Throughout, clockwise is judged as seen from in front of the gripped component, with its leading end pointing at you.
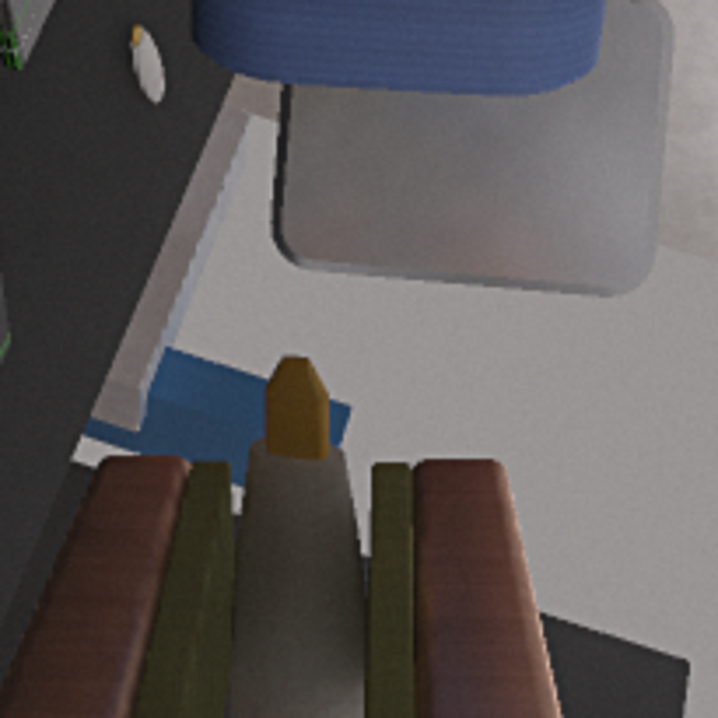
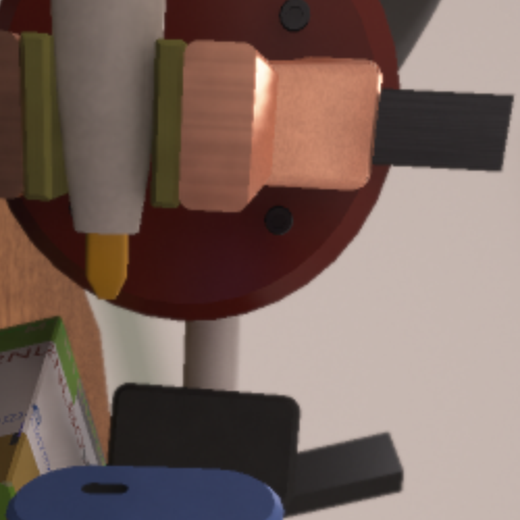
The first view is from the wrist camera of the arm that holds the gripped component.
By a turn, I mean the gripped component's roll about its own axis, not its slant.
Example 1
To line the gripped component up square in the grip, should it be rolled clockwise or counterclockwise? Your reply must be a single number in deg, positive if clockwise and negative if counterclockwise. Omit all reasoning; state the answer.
-12
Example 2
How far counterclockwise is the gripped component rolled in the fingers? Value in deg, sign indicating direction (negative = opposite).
-12
